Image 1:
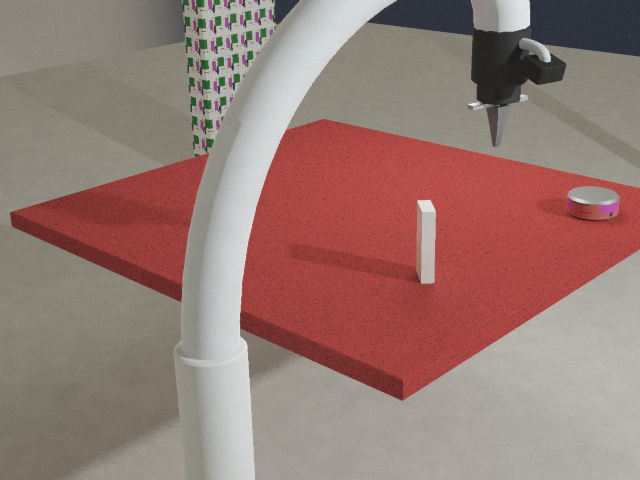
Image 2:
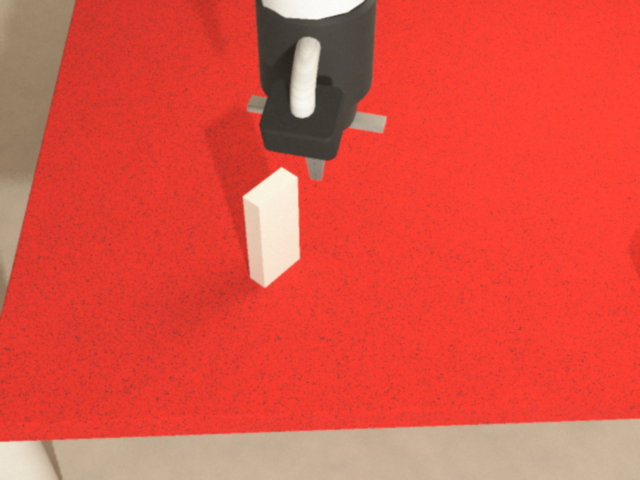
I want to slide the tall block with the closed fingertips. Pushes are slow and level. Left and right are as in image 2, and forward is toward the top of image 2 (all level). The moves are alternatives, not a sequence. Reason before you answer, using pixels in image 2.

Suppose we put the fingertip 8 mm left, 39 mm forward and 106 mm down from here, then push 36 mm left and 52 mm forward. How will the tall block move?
Center of mass: (272, 229)
Path: (307, 235) to (266, 191)
The push is 98 mm up, and the edge of the base is 11 mm past the center of mass.
Tipping takes table friction over about 0.1, and most tables have more.
Answer: It starts to tip over.

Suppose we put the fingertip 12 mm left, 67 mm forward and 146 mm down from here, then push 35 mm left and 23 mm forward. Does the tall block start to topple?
Center of mass: (272, 229)
Path: (303, 241) to (266, 223)
The push is 59 mm up, and the edge of the base is 10 mm past the center of mass.
Tipping takes table friction over about 0.2, and most tables have more.
Answer: Yes.
